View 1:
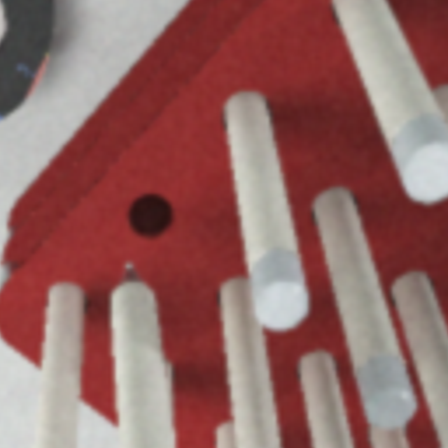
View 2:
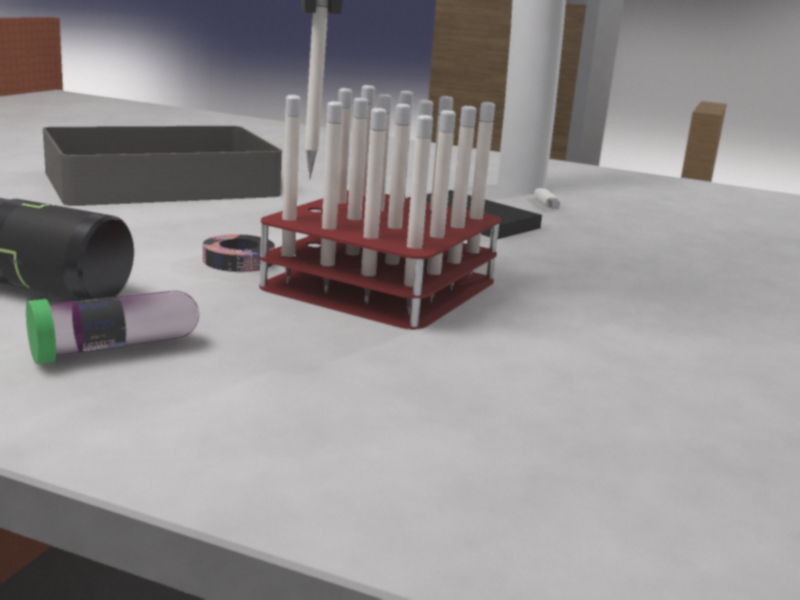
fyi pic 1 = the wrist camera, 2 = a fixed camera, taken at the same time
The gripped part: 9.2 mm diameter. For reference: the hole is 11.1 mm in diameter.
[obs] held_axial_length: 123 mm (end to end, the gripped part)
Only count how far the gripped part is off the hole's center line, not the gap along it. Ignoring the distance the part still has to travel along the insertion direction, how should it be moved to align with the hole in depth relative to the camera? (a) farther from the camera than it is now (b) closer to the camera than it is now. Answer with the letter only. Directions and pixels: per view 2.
a

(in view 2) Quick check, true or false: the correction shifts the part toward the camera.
False
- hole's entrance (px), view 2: (315, 209)
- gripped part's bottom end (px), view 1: (129, 264)
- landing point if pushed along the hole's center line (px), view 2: (308, 209)

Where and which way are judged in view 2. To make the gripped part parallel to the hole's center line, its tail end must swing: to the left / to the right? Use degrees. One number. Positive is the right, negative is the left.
-1
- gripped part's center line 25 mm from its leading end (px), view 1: (134, 313)
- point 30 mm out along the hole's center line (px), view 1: (152, 282)
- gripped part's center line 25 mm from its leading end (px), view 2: (312, 142)
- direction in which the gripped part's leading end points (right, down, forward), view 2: [-0.09, 0.97, 0.23]

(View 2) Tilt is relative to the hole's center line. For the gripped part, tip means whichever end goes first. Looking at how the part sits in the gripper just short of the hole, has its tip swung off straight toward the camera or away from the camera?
Its tip has swung 7° toward the camera.
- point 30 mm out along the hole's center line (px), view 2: (317, 166)
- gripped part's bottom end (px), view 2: (309, 179)
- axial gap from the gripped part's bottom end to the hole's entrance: 21 mm
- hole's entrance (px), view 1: (150, 216)
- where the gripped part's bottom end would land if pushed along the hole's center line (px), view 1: (129, 219)

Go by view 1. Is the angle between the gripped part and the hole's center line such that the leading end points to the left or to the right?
left

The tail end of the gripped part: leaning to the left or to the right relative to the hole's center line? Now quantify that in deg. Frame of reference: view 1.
3° right
